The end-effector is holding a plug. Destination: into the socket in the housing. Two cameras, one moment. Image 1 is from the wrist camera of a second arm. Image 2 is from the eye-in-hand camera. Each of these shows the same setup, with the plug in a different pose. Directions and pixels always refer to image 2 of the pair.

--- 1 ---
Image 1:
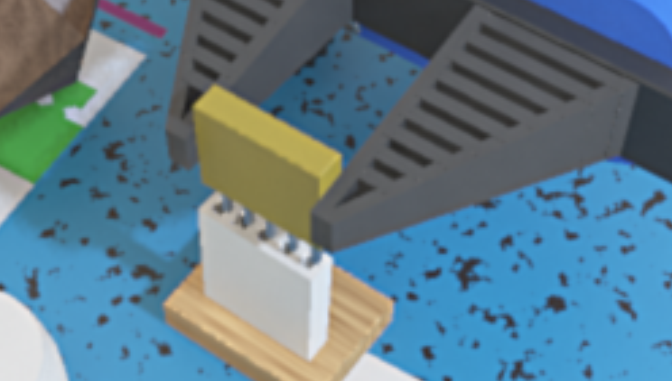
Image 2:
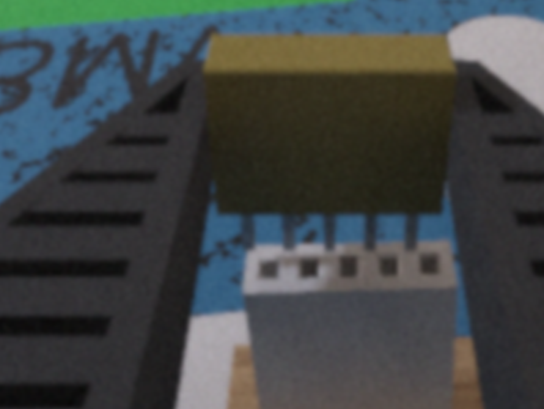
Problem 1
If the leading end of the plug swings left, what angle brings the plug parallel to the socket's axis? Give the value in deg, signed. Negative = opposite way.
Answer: -2

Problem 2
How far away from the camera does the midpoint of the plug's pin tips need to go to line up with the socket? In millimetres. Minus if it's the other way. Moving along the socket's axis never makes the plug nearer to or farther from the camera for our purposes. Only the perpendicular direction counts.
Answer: -0.9

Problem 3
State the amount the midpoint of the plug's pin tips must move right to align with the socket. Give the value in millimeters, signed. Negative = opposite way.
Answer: 2.3

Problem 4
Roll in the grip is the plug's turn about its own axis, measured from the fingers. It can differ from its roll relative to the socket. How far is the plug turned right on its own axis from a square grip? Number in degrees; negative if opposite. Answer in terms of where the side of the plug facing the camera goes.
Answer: 0

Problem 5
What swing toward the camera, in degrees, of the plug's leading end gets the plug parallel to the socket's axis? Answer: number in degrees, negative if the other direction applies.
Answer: 0

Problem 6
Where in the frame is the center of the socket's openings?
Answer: (349, 266)

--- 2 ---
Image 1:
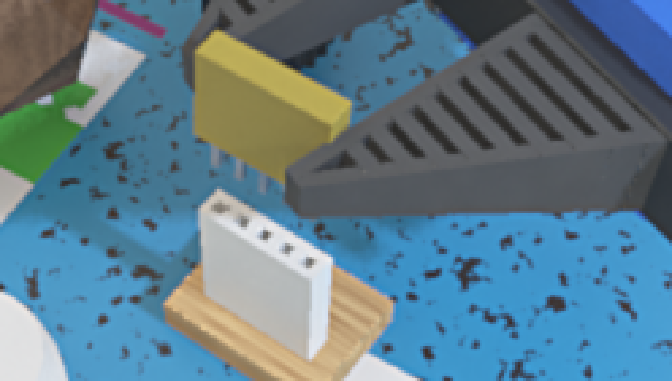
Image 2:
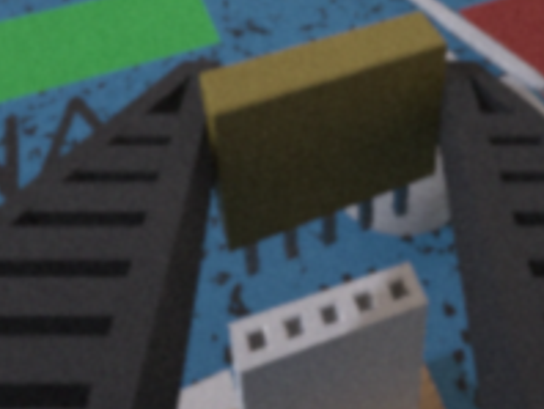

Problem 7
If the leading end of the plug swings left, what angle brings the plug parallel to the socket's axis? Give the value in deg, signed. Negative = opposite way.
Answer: 0

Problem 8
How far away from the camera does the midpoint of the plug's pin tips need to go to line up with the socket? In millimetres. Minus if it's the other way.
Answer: -0.1

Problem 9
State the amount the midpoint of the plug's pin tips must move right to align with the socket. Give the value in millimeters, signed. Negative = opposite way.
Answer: 0.1

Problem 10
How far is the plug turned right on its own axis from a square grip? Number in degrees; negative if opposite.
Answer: 22

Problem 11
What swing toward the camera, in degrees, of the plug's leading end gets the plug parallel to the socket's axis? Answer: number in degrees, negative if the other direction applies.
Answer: 3

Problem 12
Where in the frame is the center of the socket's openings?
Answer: (330, 313)

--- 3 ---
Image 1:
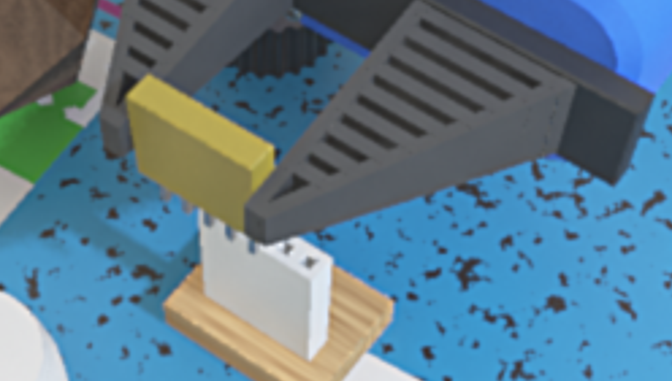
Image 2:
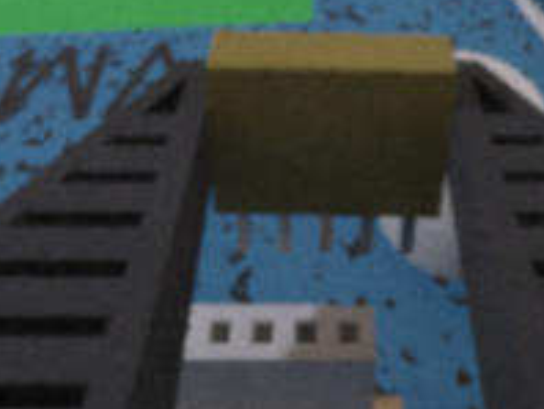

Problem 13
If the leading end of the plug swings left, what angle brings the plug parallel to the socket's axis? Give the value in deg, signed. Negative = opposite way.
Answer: -1

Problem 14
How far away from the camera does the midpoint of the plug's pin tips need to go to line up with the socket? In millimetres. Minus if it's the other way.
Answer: -6.5

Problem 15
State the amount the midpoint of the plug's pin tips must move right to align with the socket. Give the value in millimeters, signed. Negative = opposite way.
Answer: -7.7

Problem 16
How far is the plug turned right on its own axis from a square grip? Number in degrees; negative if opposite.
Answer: 0

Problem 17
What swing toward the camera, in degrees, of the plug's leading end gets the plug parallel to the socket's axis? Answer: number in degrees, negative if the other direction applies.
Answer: -1

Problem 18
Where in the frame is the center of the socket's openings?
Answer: (263, 331)
